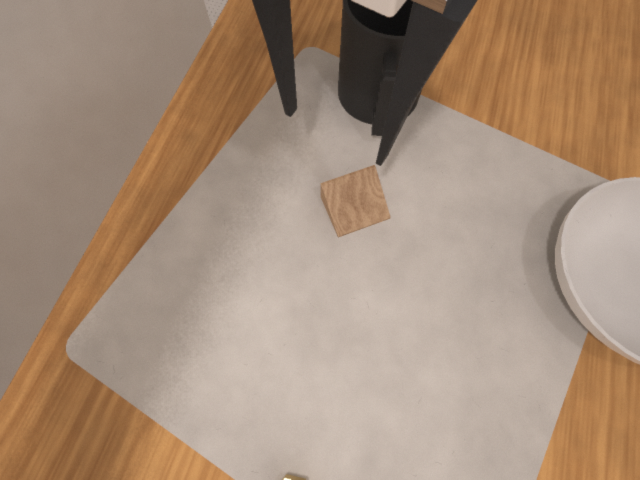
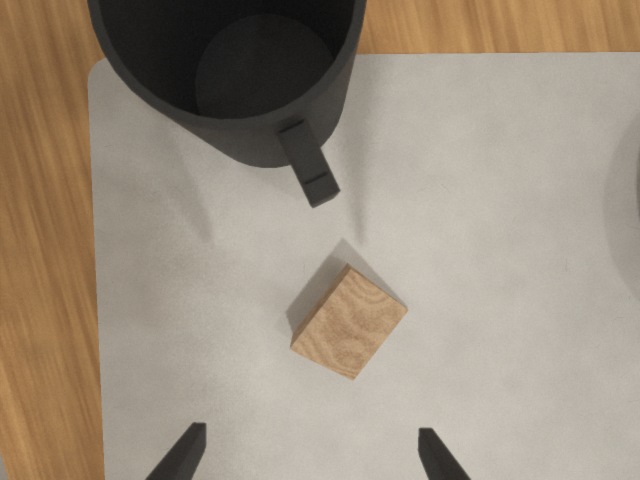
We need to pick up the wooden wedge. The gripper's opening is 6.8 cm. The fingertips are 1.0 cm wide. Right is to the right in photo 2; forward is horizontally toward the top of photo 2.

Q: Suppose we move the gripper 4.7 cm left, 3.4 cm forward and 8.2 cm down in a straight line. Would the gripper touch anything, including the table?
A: No
